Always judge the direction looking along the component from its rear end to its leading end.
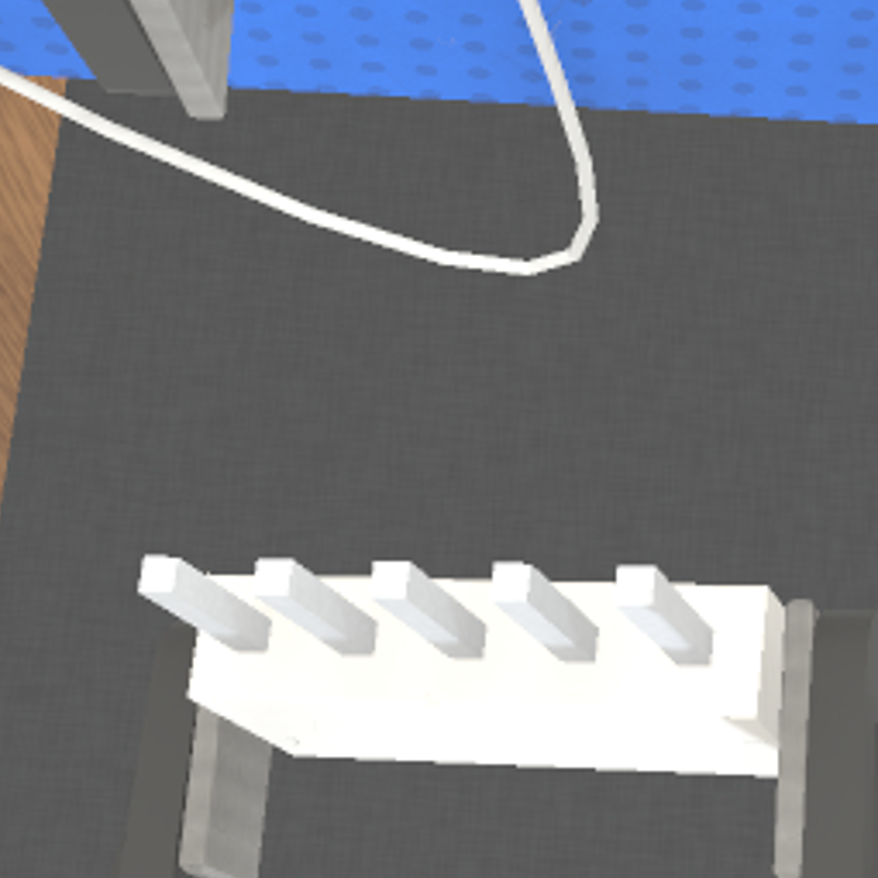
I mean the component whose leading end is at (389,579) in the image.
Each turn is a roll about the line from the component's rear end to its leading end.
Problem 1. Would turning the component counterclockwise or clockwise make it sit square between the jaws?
Clockwise
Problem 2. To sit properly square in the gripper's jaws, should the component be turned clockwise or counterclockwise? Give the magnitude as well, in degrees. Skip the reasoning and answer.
Clockwise, 2°
